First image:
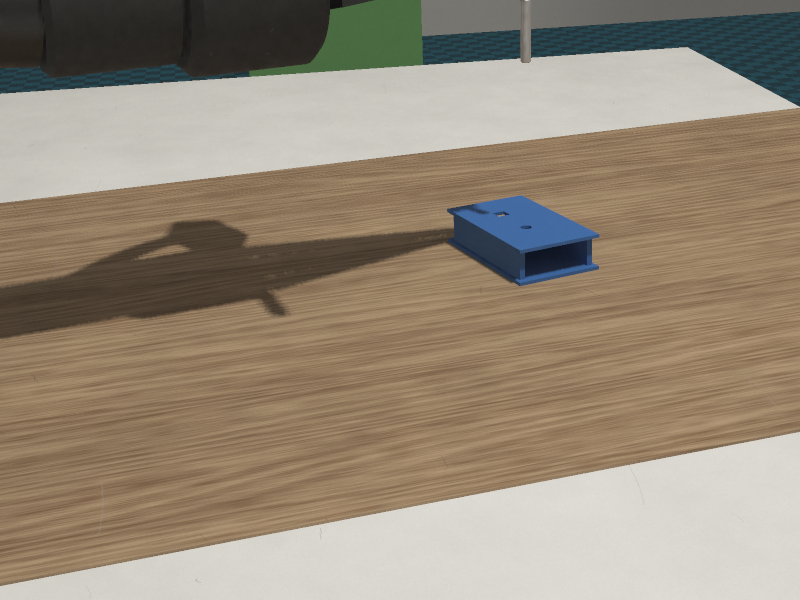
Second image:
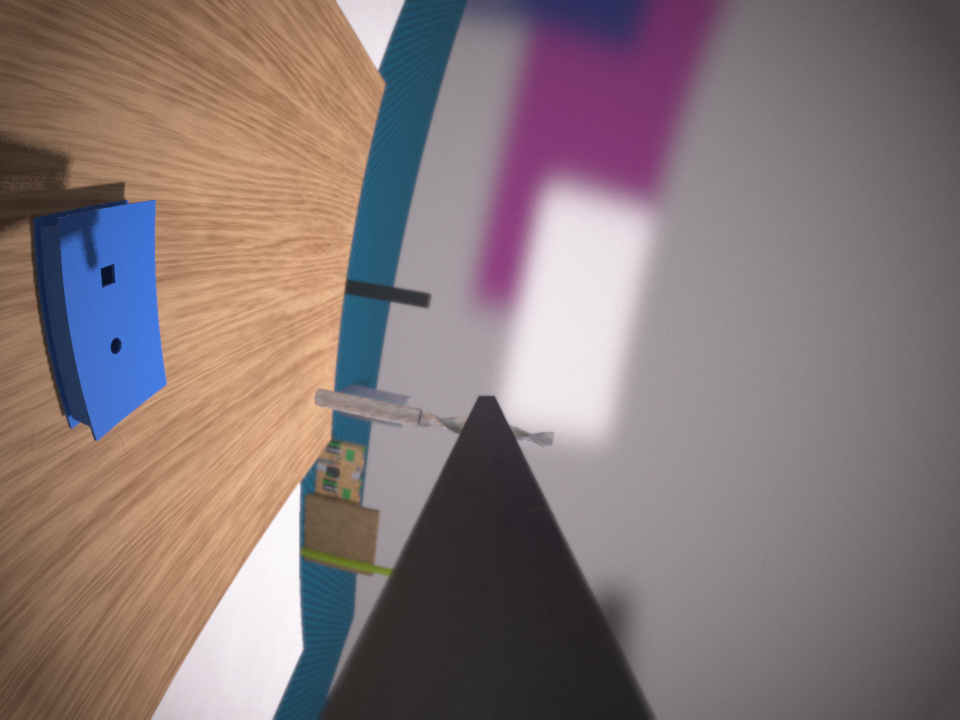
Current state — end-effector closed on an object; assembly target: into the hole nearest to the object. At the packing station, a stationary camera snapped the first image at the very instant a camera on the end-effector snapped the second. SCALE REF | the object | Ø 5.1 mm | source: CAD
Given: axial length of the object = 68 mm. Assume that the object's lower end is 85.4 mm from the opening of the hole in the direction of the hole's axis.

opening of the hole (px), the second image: (116, 345)
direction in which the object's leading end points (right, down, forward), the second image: [-0.98, -0.18, -0.07]
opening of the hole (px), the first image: (526, 227)
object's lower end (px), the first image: (525, 62)
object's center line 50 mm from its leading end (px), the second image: (488, 430)
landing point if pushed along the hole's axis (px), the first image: (525, 227)
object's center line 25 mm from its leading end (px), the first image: (525, 10)
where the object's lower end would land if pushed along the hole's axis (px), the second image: (115, 346)
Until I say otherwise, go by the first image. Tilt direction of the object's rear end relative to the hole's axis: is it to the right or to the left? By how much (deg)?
left, 0.1°
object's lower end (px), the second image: (316, 396)
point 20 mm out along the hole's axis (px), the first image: (526, 190)
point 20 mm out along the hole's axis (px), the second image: (151, 355)
